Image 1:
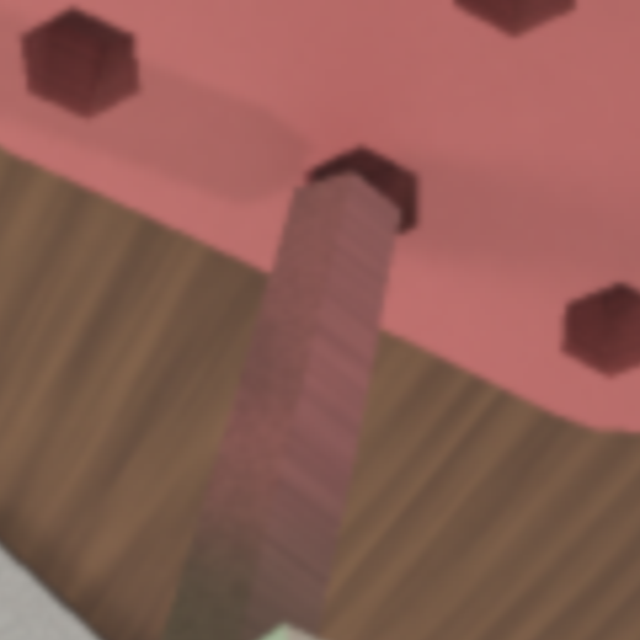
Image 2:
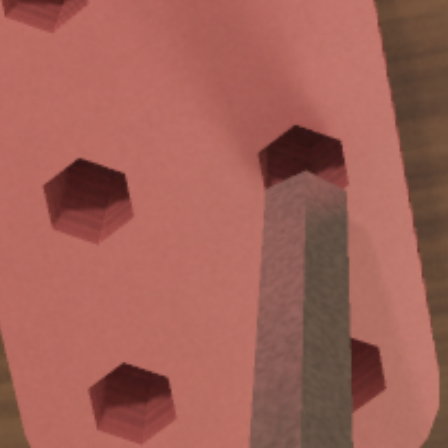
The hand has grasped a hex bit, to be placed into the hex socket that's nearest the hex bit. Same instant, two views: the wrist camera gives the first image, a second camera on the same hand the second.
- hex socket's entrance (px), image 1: (361,199)
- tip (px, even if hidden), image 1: (343,221)
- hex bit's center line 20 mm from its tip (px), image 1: (302,395)
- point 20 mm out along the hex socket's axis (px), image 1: (347,390)
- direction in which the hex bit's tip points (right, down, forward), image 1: [0.32, -0.61, 0.73]
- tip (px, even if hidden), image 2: (306,205)
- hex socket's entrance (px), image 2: (303,168)
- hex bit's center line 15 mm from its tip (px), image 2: (303,346)
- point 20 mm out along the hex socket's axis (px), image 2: (306,326)
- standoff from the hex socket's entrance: 4 mm
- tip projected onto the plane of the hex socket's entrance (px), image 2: (305,181)
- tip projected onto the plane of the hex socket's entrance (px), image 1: (345,191)
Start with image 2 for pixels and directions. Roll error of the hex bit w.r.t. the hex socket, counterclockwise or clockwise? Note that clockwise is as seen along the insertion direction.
clockwise
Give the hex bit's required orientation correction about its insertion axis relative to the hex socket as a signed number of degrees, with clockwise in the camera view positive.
-10°
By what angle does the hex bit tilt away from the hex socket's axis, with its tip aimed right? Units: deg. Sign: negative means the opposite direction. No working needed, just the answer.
+2
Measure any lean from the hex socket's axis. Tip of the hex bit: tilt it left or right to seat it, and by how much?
Left by 2°
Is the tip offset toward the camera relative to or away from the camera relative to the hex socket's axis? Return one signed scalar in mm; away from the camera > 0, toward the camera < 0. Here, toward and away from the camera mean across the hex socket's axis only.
+1
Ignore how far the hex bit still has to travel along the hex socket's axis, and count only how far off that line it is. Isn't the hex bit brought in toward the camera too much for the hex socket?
No
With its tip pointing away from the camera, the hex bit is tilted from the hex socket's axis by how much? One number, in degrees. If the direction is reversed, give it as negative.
-6
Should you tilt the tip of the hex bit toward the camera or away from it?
away
